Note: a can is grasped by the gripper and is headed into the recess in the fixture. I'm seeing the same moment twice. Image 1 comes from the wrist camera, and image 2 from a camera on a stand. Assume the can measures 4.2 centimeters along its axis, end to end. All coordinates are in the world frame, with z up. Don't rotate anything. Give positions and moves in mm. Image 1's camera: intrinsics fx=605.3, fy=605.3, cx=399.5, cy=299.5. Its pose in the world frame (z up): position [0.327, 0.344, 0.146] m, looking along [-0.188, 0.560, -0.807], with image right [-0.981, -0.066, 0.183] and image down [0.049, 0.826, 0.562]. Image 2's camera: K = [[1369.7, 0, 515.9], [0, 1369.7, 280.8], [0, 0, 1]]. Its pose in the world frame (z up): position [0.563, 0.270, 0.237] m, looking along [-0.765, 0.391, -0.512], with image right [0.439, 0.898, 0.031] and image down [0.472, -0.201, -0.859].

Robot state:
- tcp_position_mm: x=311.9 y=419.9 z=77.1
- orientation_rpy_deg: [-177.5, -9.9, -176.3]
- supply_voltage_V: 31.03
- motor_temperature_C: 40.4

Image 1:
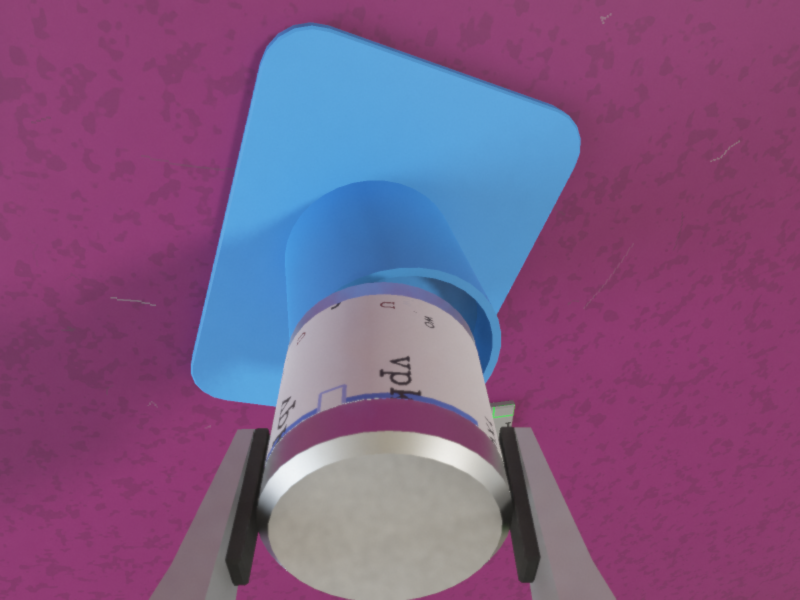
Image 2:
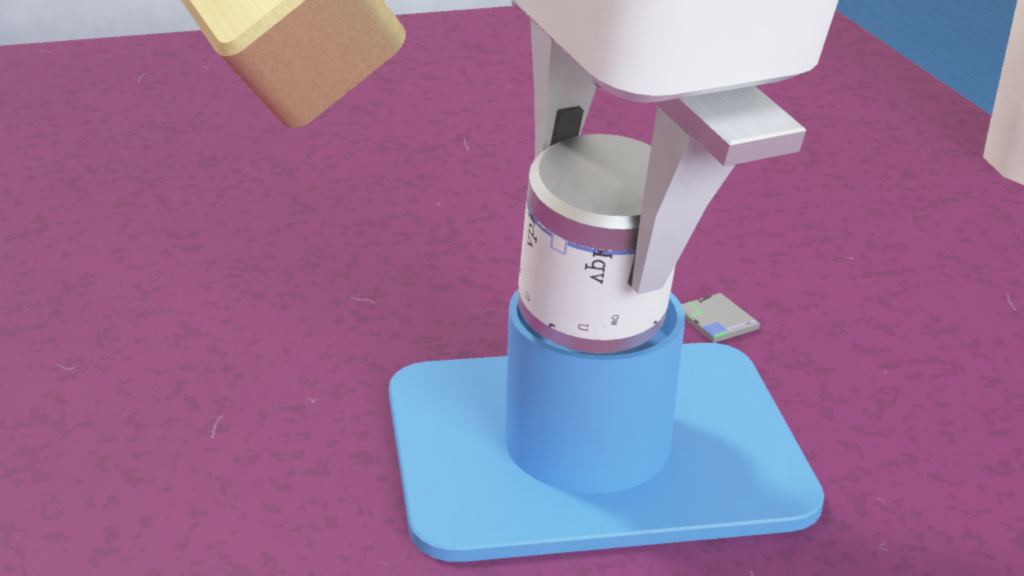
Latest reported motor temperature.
40.4 C
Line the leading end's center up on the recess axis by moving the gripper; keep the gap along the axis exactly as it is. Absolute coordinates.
x=307.4 y=424.4 z=77.1
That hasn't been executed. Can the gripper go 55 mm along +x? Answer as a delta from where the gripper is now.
x=55.0 y=0.0 z=0.0
